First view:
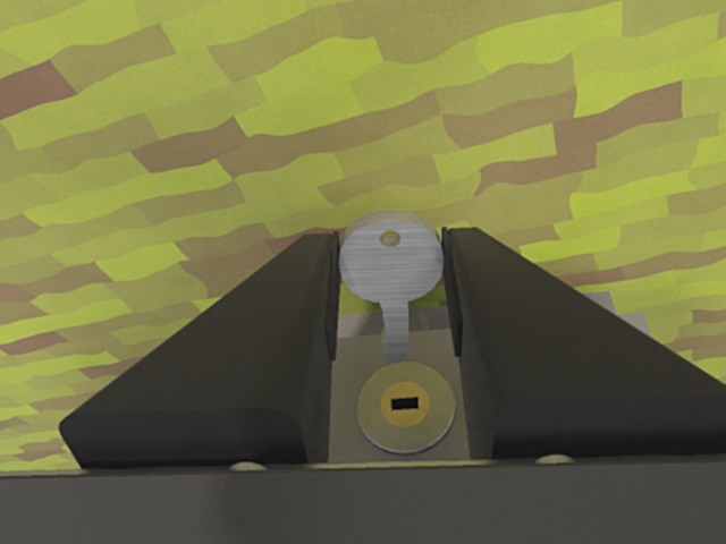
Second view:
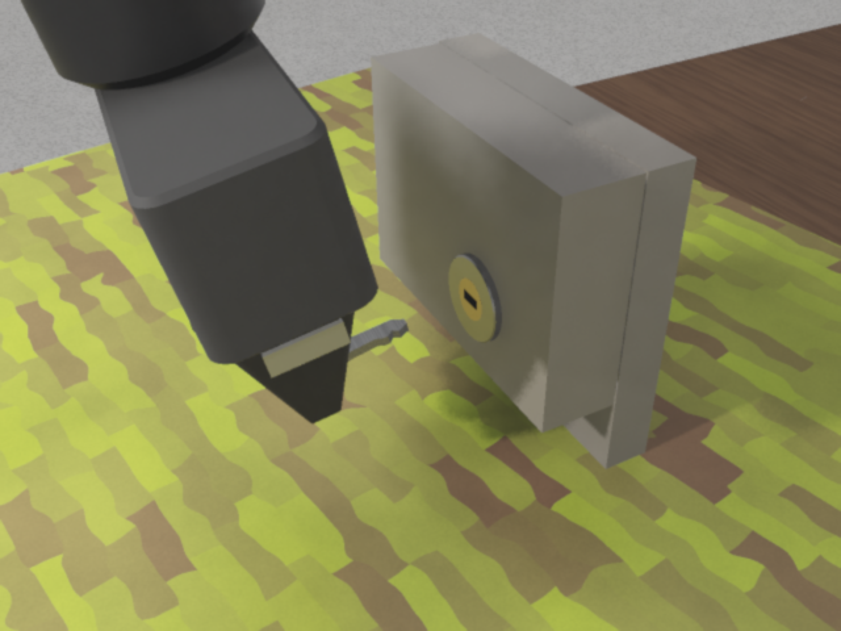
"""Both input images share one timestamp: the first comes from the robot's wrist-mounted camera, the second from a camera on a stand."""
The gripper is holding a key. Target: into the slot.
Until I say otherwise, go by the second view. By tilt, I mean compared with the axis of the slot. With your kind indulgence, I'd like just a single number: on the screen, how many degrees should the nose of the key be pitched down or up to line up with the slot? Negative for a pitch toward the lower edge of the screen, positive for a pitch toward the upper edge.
-6.2°
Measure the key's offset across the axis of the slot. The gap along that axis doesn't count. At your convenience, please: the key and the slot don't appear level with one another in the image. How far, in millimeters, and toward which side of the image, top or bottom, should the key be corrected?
Toward the top, 1 mm
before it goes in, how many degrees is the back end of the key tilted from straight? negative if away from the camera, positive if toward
-12.7°
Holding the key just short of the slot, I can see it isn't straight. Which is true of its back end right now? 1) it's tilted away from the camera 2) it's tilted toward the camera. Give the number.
1
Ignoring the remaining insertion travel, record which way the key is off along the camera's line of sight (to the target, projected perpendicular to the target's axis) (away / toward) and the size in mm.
Away, 1 mm
